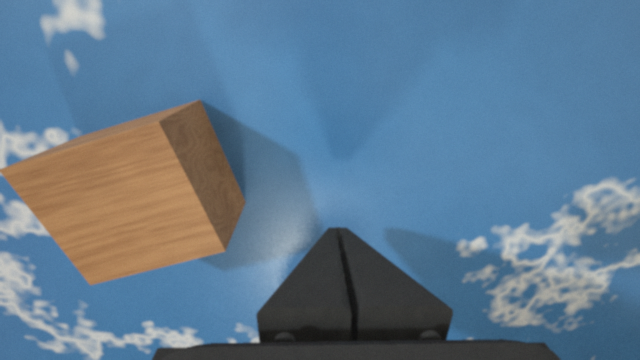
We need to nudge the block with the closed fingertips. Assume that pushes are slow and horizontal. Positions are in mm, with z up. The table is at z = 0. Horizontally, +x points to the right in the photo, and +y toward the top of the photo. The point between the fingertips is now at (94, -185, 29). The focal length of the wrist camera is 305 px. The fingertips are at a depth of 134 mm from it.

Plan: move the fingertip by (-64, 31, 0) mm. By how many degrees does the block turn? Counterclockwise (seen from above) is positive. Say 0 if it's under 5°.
15

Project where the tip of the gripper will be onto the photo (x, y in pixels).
(176, 170)

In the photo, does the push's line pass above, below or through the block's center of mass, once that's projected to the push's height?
Above it

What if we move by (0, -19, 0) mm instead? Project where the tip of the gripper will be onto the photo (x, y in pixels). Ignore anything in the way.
(336, 267)

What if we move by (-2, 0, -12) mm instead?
(331, 218)
